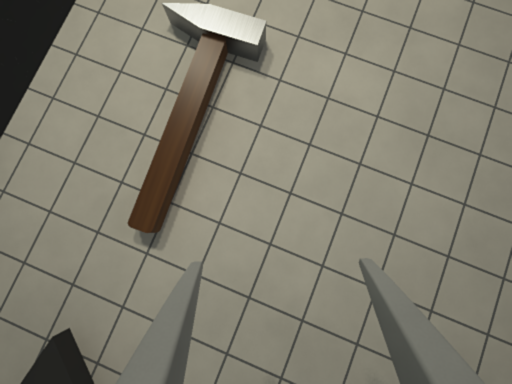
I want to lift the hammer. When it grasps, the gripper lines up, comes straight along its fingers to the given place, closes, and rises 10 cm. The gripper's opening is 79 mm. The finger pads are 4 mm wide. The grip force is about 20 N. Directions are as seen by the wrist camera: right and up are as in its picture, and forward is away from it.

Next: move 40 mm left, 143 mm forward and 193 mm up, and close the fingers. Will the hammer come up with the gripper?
Yes

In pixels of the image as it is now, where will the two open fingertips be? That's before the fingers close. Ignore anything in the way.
[192, 42] and [267, 40]

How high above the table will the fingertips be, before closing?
11 mm

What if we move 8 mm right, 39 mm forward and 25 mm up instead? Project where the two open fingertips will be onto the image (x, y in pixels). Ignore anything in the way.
[227, 209] and [348, 206]

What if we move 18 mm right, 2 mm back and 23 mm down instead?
[238, 311] and [398, 309]

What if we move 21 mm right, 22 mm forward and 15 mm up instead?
[245, 227] and [380, 224]

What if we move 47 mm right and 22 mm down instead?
[294, 306] and [451, 303]

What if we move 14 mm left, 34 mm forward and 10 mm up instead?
[192, 232] and [316, 230]

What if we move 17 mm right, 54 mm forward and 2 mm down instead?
[241, 245] and [352, 243]

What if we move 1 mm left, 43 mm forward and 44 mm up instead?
[214, 180] and [332, 178]
